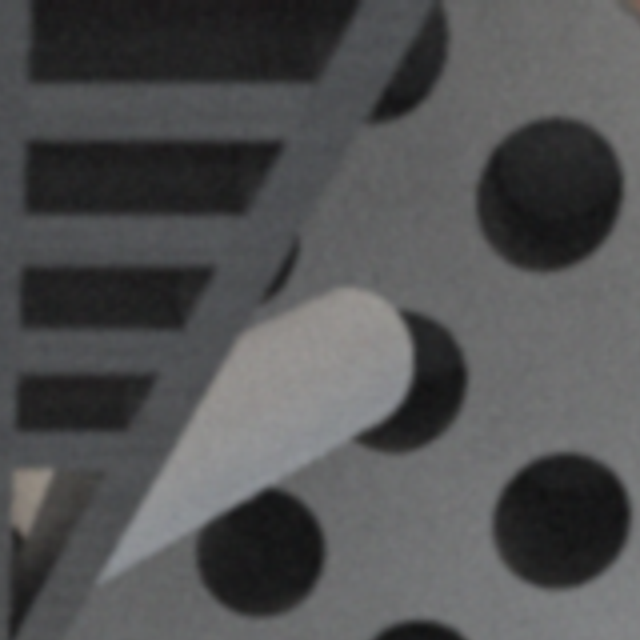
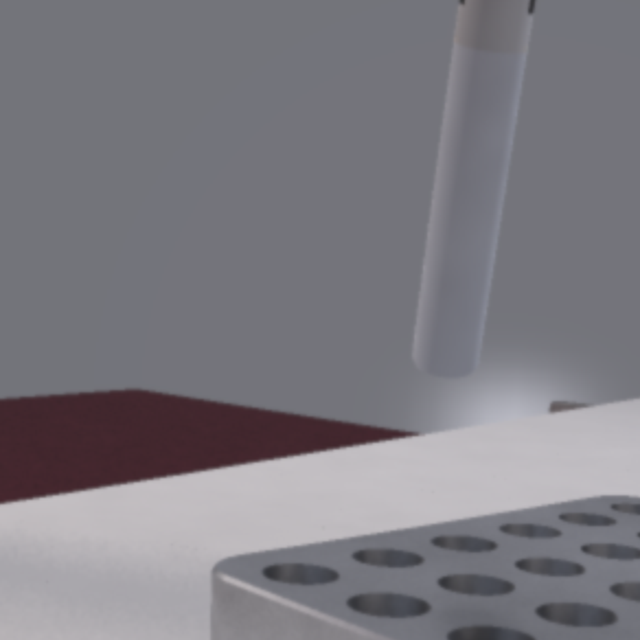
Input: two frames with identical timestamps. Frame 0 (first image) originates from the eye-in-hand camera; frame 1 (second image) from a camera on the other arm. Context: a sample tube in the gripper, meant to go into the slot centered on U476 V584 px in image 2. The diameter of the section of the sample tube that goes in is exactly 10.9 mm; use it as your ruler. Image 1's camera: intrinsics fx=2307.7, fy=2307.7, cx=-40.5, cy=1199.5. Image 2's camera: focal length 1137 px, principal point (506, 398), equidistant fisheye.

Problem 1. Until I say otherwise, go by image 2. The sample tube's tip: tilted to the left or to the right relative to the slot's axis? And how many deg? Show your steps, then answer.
Tip at (444, 364)
50 mm back along its center line: (488, 63)
If it were straight, that would be at (469, 62)
The difference has a component of 20.1 px to the right
At about 6.38 px/mm, that's 20.1 / 6.38 = 3.2 mm
Its back end leans asin(3.2 / 50) = 4° that way, so its tip points to the left
Final answer: Left, 4°
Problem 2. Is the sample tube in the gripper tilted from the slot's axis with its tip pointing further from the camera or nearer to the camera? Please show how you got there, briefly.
If it were straight, the sample tube would be seen about 86° from end-on
It's seen about 66° from end-on
Its back end leans 86 - 66 = 20° nearer to the camera, so its tip points further from the camera
Final answer: Further
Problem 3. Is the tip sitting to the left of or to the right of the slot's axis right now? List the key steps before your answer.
Tip at (444, 364), slot at (476, 584)
Gap along the axis ≈ 36.7 mm
Pushed straight in, it lands at (428, 581)
Its miss has a component of 47.8 px to the left
Scale that way ≈ 5.92 px/mm
Offset = 47.8 / 5.92 = 8.1 mm
Final answer: Left
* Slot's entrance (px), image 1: (397, 383)
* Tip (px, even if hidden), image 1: (356, 356)
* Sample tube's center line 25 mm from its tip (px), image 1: (209, 433)
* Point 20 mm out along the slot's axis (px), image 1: (378, 420)
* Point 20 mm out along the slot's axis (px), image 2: (485, 468)
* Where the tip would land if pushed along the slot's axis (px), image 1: (394, 294)
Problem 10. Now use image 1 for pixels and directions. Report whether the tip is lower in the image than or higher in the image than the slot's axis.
Higher
